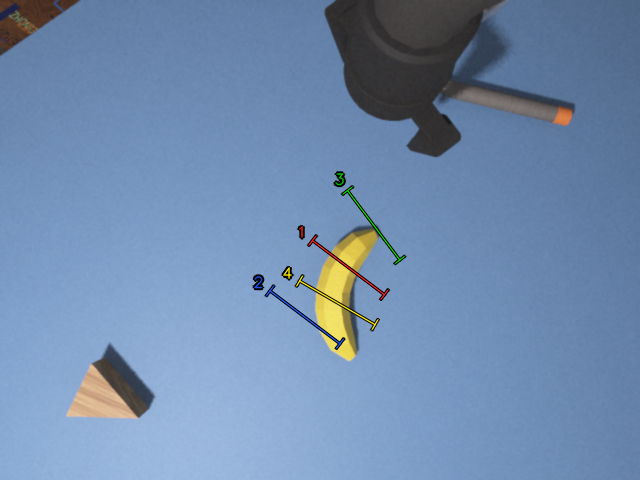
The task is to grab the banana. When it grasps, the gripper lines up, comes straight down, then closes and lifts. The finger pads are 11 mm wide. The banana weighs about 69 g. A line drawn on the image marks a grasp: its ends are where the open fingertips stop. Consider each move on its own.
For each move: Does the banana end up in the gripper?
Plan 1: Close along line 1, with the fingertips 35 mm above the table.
No.
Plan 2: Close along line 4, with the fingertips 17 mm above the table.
No.
